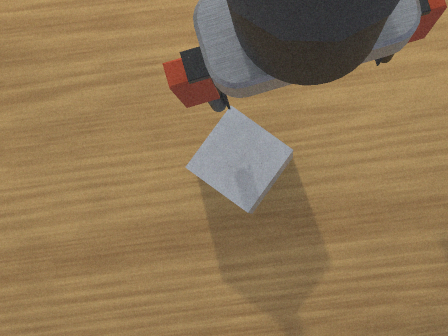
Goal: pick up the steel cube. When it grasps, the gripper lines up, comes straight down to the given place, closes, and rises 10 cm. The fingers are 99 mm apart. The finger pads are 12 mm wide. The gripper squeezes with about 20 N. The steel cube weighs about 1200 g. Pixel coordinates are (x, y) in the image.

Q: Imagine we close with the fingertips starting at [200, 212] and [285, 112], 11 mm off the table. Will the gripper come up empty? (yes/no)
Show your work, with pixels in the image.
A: Way in: clear.
The fingers overlap it by 43 mm from their tips.
Width at the pads: 53 mm
Once gripped, the pads press on it head-on.
Weight: about 1200 g
Center of mass: [242, 162], 2 mm horizontally from the middle of where it's gripped
The pads can hold that.
Answer: no
